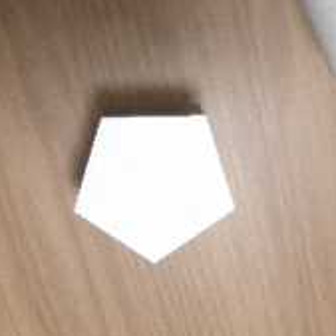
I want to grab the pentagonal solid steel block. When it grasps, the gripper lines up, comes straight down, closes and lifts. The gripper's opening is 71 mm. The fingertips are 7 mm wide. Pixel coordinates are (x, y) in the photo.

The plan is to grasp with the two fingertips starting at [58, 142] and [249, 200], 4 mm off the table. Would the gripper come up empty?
No
